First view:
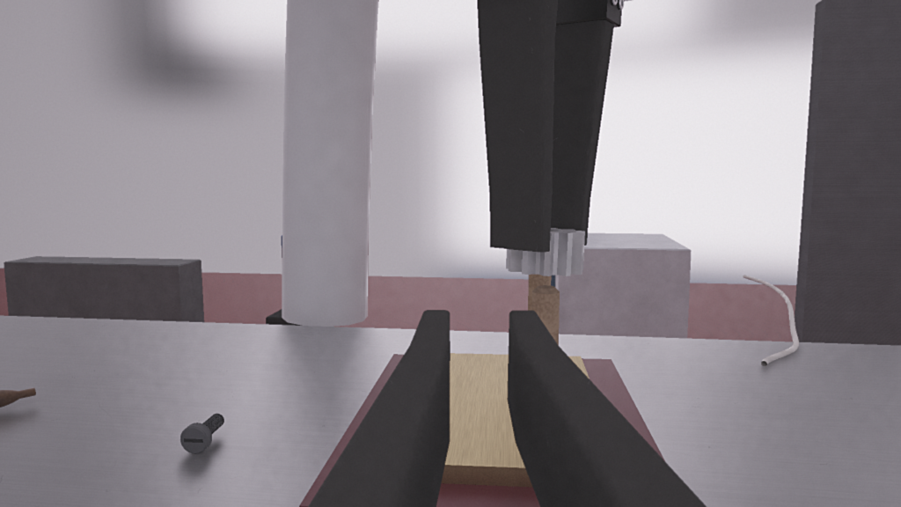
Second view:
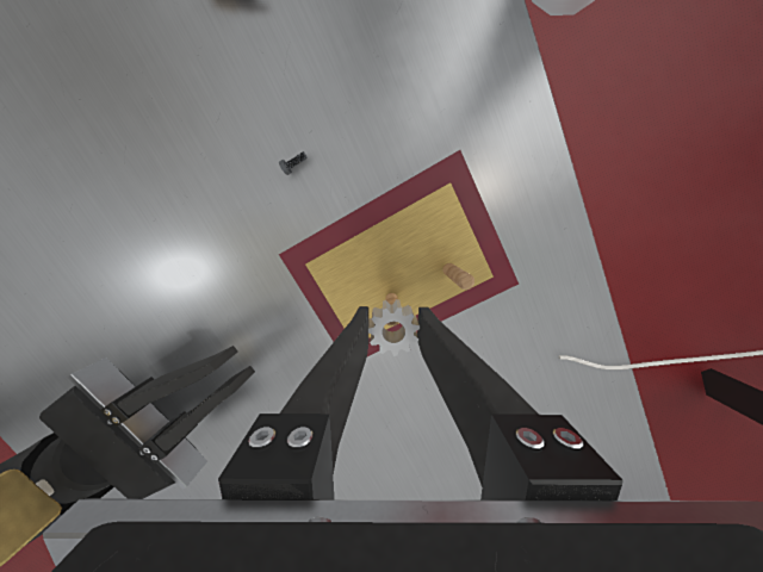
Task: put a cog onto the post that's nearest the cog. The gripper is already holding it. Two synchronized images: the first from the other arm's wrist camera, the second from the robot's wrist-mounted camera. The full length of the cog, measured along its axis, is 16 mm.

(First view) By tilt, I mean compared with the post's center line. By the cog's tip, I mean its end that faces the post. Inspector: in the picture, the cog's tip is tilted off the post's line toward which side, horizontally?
Left

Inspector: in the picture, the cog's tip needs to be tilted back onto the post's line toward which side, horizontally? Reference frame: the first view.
Right
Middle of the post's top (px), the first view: (546, 286)
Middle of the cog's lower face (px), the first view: (544, 270)
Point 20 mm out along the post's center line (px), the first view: (546, 236)
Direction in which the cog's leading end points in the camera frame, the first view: [-0.03, 0.99, 0.11]
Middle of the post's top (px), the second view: (391, 319)
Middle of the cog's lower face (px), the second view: (392, 321)
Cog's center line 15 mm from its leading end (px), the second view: (393, 331)
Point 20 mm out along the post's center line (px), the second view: (392, 331)
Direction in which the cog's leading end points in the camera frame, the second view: [0.00, -0.24, 0.97]
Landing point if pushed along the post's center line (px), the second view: (392, 318)
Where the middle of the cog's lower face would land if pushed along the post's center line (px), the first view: (544, 286)

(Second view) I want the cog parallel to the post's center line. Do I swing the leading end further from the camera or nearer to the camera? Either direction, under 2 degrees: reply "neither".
neither
